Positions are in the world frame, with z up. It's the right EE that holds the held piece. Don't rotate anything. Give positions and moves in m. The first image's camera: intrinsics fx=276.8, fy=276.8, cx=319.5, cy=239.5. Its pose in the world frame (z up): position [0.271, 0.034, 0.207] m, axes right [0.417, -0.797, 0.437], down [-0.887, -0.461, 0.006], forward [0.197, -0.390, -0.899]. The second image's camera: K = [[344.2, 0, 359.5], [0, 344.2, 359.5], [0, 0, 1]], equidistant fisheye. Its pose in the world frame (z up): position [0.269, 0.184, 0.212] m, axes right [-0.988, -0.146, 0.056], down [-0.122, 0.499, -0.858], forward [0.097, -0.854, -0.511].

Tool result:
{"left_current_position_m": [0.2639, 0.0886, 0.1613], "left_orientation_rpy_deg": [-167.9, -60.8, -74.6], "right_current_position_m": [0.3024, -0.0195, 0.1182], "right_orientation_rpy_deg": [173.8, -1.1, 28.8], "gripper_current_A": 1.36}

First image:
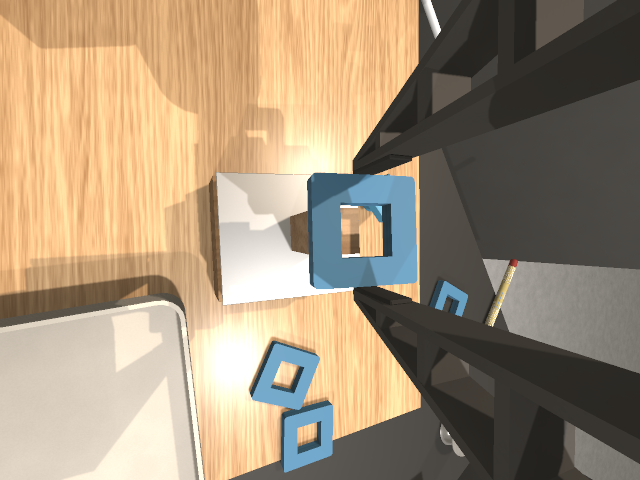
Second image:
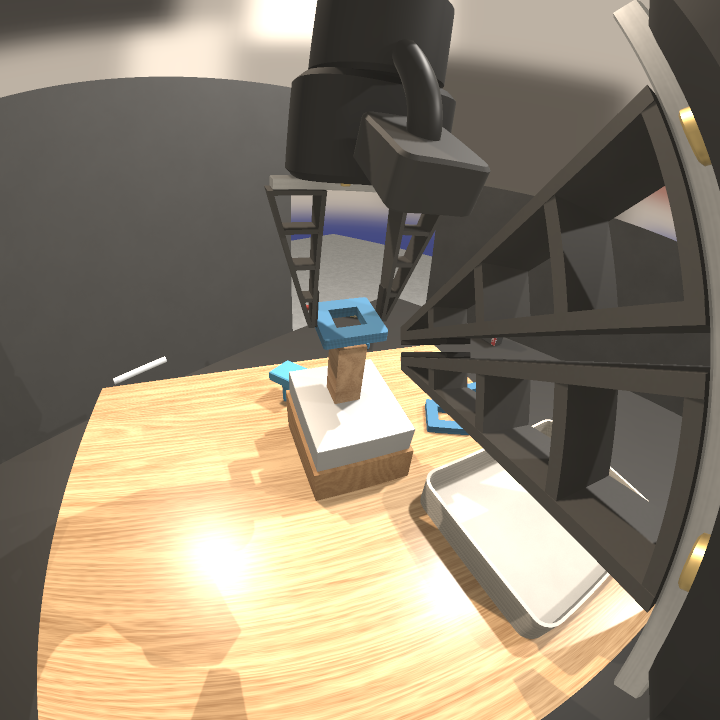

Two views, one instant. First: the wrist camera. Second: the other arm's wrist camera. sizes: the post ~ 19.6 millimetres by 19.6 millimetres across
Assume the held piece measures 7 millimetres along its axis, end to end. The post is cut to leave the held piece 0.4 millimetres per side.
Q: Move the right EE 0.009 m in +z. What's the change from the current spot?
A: [0.0000, 0.0000, 0.0090]
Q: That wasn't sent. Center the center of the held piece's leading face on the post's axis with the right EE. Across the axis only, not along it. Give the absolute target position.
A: [0.2995, -0.0140, 0.1173]
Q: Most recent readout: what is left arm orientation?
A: [-167.9, -60.8, -74.6]
